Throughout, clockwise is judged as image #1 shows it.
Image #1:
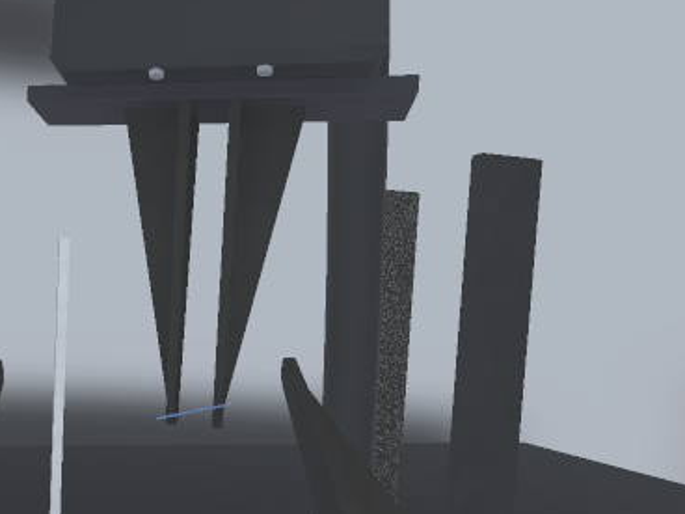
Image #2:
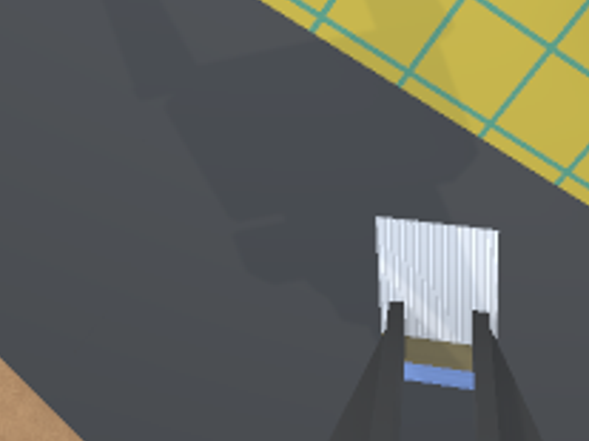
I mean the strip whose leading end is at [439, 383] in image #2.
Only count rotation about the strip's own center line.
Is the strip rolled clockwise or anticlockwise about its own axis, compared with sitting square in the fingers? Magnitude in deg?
Anticlockwise, 15°
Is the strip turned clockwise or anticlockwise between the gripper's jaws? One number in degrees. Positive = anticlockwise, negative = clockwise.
15
